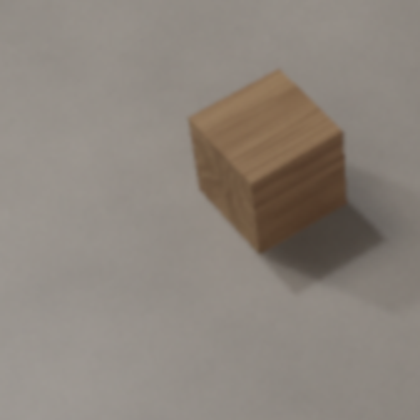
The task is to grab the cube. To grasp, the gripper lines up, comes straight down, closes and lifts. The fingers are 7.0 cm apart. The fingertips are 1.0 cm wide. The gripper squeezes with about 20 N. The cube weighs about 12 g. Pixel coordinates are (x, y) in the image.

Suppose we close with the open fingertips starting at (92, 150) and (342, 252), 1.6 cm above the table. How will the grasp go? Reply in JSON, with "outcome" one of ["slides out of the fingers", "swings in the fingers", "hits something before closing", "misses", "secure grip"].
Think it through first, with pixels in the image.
Way in: clear.
The fingers overlap it by 1.1 cm from their tips.
They meet a corner or a slope.
That's too steep for friction to hold.
Answer: {"outcome": "slides out of the fingers"}
